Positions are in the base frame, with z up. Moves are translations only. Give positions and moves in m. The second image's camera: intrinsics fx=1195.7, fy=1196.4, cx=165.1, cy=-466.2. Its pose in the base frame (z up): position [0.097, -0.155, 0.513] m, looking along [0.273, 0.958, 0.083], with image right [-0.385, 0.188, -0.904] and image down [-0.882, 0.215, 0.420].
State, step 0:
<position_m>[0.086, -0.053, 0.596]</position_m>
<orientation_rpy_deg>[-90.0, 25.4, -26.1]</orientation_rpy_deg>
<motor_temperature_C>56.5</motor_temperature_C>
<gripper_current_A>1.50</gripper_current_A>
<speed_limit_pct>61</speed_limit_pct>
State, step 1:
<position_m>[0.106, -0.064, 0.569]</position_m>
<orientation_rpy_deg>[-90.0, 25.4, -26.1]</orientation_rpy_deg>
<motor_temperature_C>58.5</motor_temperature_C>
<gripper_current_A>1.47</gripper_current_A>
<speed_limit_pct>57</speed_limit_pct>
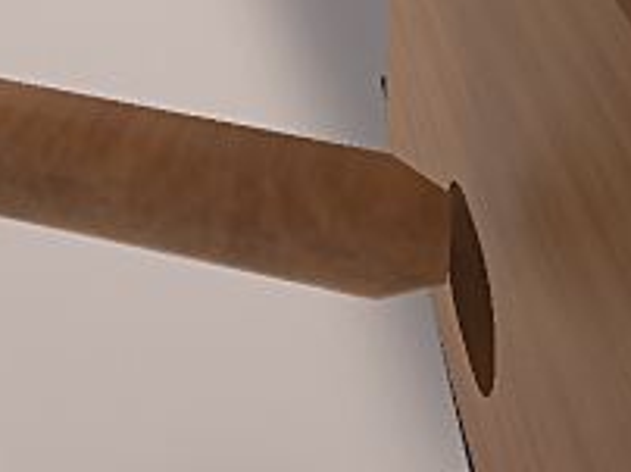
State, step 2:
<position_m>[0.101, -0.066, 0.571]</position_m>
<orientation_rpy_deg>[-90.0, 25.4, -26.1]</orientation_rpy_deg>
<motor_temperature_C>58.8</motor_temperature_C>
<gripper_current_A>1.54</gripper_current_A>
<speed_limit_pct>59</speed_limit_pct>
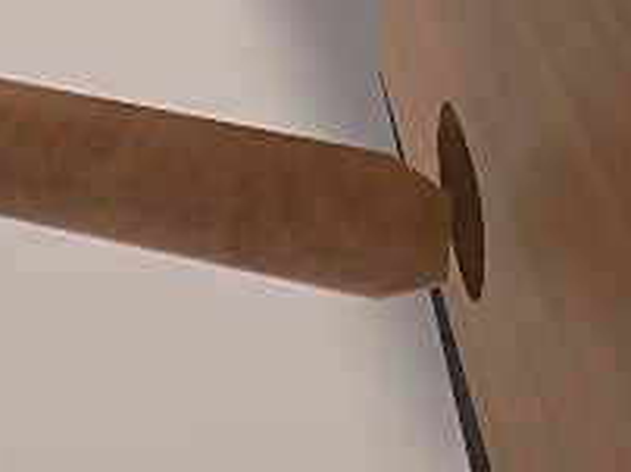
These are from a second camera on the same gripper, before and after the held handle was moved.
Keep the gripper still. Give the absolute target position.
[0.101, -0.066, 0.571]
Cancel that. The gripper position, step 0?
[0.086, -0.053, 0.596]
